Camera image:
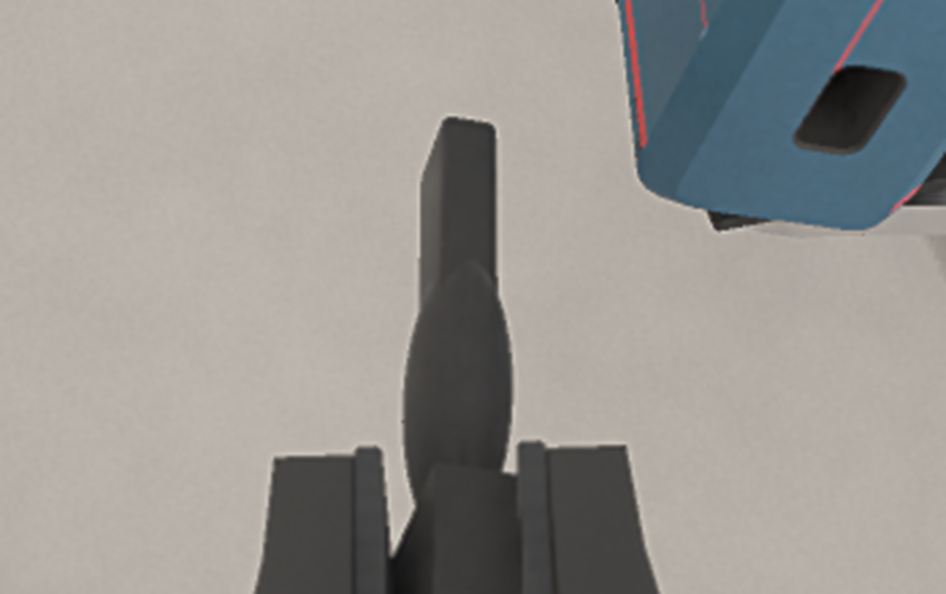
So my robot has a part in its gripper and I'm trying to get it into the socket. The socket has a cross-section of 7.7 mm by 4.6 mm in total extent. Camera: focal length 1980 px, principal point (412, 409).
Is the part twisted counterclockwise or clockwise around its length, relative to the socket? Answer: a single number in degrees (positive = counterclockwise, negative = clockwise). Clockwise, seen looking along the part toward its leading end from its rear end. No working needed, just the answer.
1
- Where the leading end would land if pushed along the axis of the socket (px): (458, 149)
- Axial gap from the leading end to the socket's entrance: 0.2 mm
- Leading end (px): (458, 151)
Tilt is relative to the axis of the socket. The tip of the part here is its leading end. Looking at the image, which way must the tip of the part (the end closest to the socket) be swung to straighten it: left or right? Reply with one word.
left
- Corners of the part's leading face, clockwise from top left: (443, 112), (499, 122), (472, 189), (418, 180)
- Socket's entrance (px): (848, 111)
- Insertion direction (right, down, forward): [-0.02, -0.84, 0.54]
